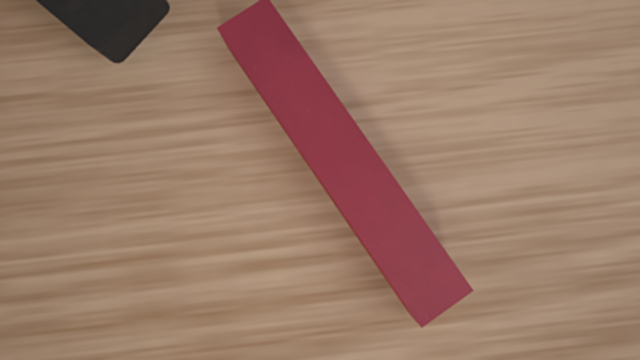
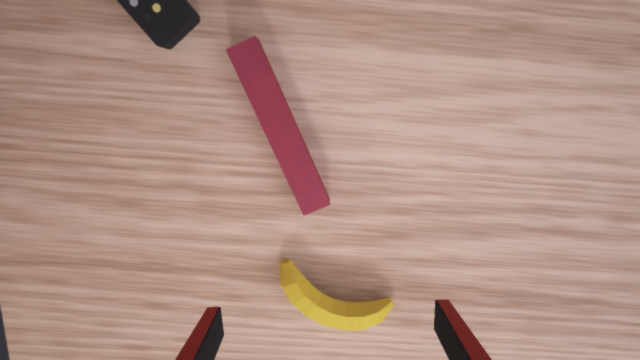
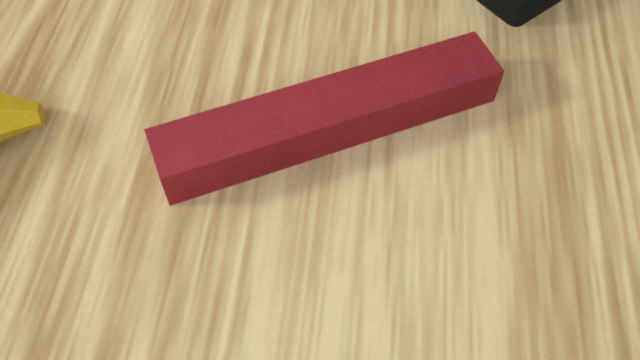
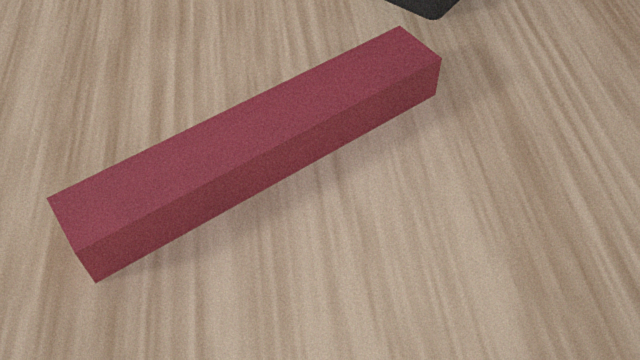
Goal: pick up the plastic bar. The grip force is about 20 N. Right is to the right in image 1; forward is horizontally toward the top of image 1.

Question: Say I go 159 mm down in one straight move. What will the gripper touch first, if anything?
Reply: Nothing
